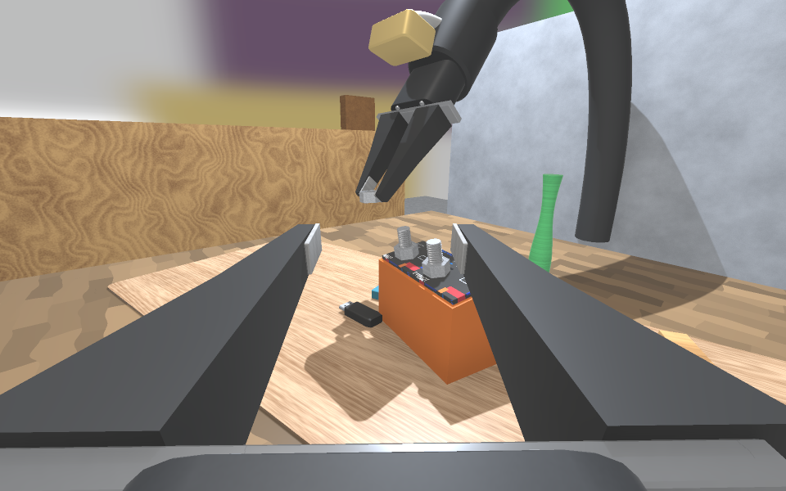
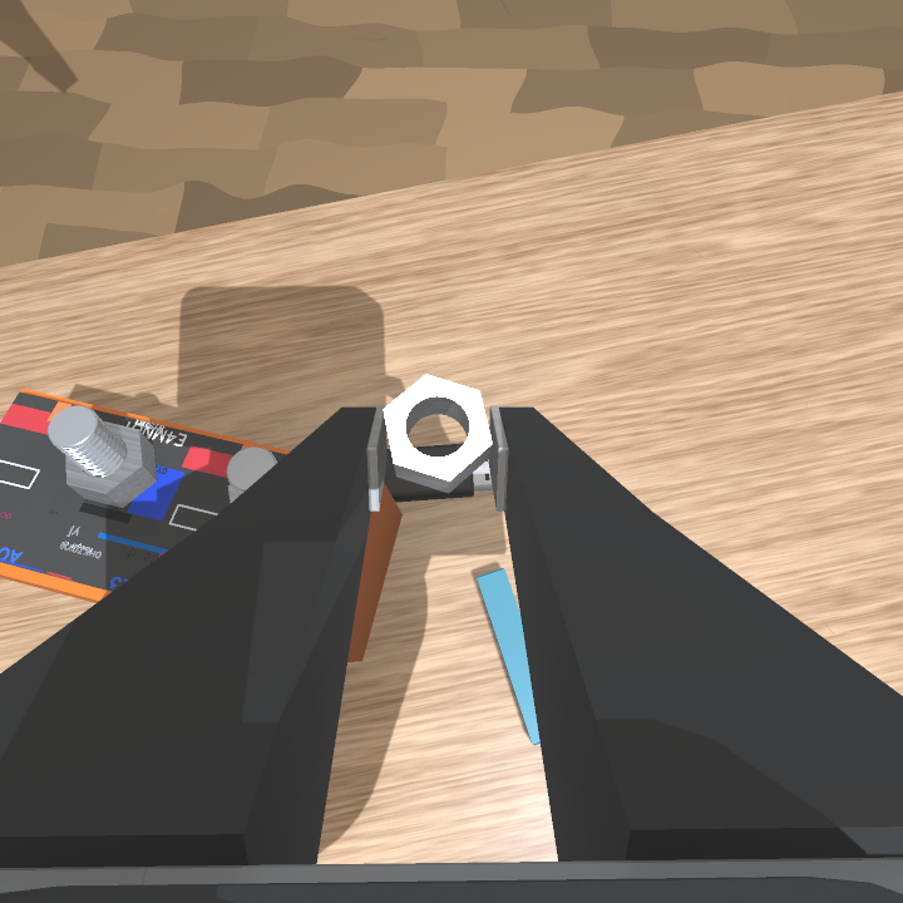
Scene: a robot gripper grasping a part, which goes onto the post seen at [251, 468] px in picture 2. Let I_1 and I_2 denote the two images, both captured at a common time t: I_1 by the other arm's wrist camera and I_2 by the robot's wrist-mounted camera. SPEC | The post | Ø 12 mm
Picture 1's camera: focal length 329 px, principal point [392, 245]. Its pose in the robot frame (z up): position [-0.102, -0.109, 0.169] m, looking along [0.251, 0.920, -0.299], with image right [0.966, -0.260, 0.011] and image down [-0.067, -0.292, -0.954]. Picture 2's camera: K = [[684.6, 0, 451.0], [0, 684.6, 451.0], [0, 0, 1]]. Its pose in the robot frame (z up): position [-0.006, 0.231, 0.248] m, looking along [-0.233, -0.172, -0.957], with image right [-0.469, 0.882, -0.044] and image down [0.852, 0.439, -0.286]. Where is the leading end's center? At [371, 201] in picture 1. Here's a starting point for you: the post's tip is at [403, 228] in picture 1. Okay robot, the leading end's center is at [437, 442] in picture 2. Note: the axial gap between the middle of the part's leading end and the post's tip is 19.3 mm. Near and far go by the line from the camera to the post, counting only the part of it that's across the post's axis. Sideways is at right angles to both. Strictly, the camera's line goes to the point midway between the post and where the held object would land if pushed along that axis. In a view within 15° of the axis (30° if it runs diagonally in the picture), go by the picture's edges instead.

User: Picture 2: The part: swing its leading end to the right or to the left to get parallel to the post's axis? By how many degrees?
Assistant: Left, 2°
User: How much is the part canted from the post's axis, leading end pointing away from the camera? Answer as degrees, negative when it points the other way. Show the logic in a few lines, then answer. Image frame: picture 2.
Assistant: If it were straight, the part would be seen about 27° from end-on
It's seen about 17° from end-on
Its rear end leans 27 - 17 = 10° nearer to the camera, so its leading end points further from the camera
So: 10
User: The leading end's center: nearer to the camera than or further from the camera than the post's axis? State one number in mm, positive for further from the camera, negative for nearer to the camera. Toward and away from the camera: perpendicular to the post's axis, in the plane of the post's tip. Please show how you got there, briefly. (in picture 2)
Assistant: Picture 2: leading end at [437, 442], post at [251, 468]
Picture 1: leading end at [371, 201], post at [403, 228]
Let g be the gap along the axis, d the offset away from picture 2's camera, and s the offset to the right in picture 2
s ≈ 39.9 mm
In picture 2 it looks -14.5 mm out along the axis: 0.5 g + 0.84 d - 0.21 s = -14.5
In picture 1 it looks 29.6 mm out along the axis: 0.94 g - 0.3 d + 0.15 s = 29.6
Solving: g = 19.2 mm, d = -18.7 mm
So: -18.7
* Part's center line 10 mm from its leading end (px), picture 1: [370, 191]
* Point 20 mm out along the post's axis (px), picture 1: [400, 206]
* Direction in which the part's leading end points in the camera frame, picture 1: [0.03, 0.97, 0.25]
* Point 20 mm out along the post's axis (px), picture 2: [225, 427]
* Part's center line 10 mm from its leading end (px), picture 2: [437, 426]
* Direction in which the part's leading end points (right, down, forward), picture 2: [-0.02, 0.29, 0.96]
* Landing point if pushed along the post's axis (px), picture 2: [439, 480]
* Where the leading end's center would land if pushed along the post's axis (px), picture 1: [374, 220]
